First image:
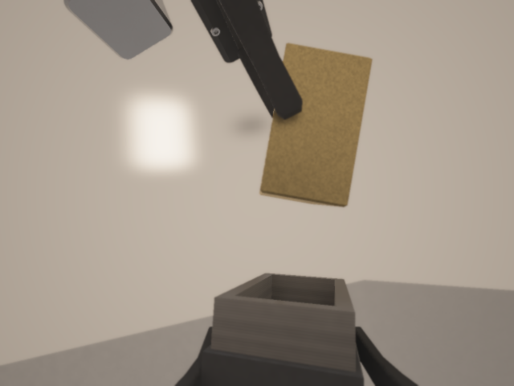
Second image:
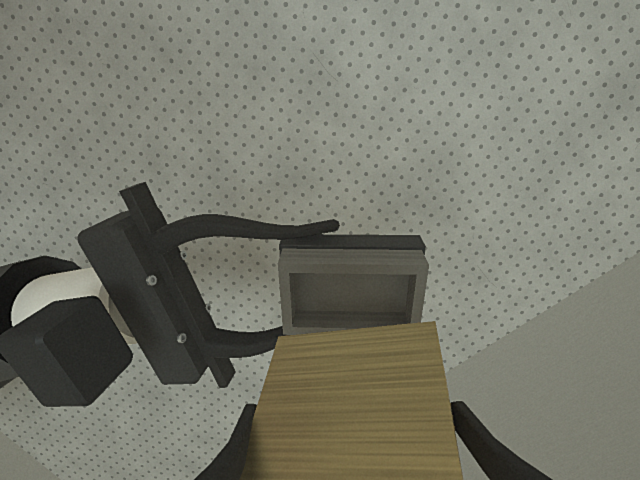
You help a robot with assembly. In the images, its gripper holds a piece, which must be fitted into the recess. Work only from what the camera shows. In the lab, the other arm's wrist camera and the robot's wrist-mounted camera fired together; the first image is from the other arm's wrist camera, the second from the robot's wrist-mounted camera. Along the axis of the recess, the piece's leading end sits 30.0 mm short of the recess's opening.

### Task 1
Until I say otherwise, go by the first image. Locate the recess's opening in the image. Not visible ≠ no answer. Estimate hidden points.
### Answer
(295, 285)
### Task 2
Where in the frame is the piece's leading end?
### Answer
(292, 199)
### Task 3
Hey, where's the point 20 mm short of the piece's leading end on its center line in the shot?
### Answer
(301, 146)
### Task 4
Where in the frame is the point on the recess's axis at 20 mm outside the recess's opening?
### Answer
(296, 227)
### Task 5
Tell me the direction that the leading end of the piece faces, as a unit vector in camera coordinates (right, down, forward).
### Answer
[-0.18, 0.98, -0.02]
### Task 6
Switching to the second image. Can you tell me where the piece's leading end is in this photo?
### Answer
(362, 354)
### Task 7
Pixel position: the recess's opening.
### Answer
(351, 302)
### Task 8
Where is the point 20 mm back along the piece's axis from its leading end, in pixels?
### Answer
(358, 417)
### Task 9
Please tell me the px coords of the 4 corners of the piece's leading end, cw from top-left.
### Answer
(281, 336), (432, 321), (442, 372), (306, 380)
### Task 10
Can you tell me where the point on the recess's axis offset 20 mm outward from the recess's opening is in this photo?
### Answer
(353, 336)
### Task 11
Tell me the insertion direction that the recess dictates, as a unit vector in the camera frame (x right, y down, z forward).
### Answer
[0.04, -0.43, 0.90]
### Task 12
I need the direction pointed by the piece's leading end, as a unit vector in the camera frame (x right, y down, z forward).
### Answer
[0.14, -0.57, 0.81]
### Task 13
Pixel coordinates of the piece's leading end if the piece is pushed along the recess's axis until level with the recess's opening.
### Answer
(357, 298)
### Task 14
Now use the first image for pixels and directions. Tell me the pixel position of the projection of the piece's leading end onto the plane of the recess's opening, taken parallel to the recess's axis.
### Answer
(290, 284)
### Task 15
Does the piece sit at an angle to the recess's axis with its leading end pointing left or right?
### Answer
left
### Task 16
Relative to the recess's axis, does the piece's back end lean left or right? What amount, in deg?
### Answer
9 deg right
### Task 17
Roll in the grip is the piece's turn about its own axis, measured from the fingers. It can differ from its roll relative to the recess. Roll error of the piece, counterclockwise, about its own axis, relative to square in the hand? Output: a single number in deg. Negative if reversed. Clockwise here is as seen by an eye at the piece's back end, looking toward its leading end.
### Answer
17
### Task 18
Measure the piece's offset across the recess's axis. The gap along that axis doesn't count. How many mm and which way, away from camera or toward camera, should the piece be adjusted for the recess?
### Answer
2 mm toward the camera.
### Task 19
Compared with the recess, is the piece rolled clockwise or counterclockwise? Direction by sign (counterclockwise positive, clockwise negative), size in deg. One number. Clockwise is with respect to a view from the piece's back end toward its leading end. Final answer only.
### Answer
16
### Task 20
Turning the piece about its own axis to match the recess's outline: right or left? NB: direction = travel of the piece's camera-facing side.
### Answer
left
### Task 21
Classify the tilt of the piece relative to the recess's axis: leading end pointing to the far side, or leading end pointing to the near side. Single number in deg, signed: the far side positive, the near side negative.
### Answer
7
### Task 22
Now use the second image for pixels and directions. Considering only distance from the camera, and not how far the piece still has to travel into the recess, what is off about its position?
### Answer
It is too close to the camera
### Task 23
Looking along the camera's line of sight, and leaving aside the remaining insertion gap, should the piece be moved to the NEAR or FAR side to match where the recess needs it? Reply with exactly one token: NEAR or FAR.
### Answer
FAR
